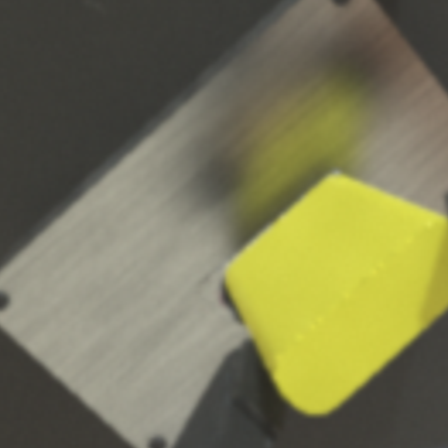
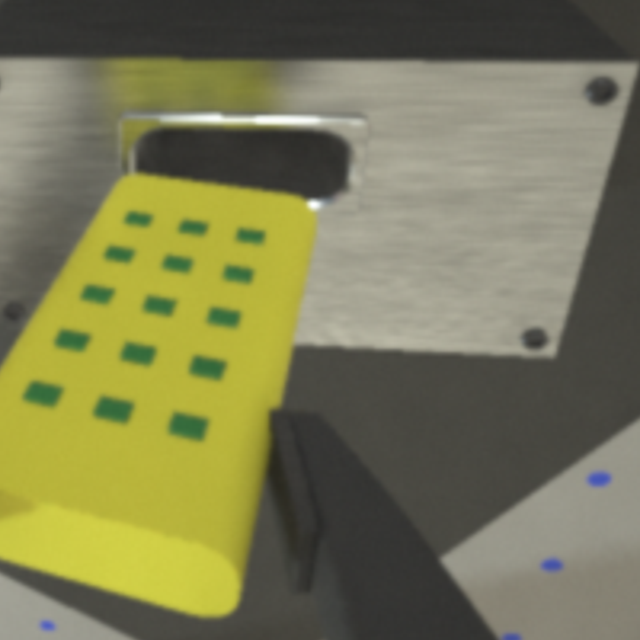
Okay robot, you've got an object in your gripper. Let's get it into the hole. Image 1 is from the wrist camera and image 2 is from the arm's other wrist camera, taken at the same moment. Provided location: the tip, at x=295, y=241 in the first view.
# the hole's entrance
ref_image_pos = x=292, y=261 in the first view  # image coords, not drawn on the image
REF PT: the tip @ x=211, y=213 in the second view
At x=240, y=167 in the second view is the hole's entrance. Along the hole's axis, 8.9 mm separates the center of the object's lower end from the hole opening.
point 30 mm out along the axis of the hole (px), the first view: x=298, y=300
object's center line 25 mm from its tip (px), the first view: x=314, y=258
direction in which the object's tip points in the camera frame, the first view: [-0.22, -0.24, 0.95]
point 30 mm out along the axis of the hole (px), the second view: x=241, y=246
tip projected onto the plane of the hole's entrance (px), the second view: x=212, y=192
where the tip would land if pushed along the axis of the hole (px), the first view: x=293, y=231
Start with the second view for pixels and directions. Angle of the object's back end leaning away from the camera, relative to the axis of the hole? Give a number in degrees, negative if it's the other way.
0
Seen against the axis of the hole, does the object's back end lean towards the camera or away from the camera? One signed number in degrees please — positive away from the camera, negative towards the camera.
0
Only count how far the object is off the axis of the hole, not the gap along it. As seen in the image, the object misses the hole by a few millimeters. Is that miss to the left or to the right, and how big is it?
To the left, 6 mm
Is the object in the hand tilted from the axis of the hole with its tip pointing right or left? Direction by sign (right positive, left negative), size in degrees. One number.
11
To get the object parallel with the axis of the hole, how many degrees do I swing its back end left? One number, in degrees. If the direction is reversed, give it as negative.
-11
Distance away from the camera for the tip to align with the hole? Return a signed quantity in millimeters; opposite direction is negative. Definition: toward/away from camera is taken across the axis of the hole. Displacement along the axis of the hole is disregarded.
-6
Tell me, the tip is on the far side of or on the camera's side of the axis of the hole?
far side
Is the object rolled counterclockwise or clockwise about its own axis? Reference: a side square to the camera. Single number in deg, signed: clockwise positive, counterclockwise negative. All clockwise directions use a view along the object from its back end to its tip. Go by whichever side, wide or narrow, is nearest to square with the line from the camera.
-17
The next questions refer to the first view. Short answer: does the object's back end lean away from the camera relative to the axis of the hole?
no
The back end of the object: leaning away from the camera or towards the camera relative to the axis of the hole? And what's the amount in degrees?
6 degrees towards
